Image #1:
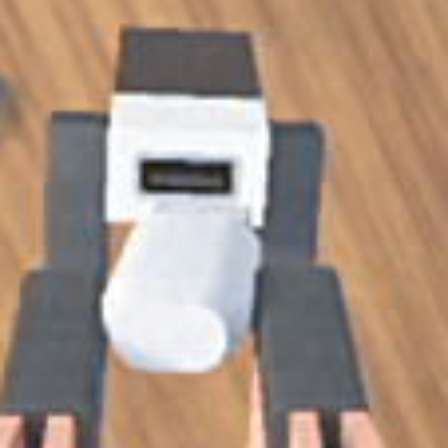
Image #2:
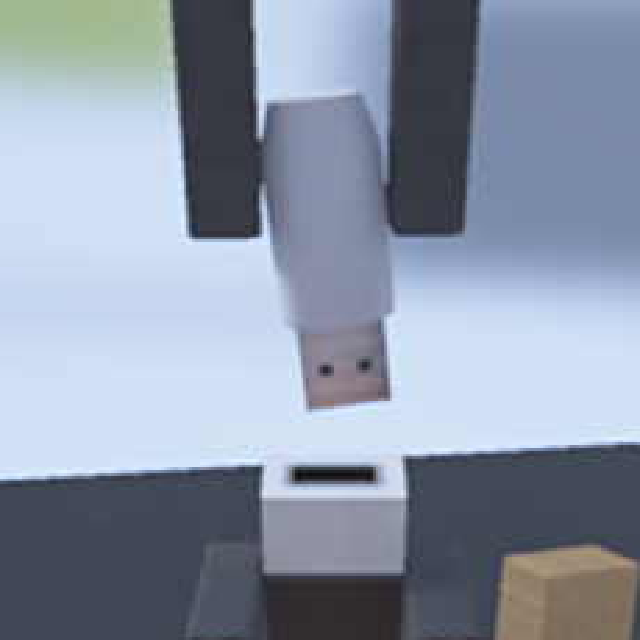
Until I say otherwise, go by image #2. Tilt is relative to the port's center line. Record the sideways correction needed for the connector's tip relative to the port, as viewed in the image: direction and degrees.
Left, 7°
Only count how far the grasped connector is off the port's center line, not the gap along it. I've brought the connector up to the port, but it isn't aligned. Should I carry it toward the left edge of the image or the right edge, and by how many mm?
The left edge, 2.1 mm
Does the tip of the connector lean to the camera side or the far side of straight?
It leans to the camera side, by 6°.
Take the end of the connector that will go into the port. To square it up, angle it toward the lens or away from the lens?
Away from the lens
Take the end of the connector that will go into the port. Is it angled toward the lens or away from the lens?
Toward the lens
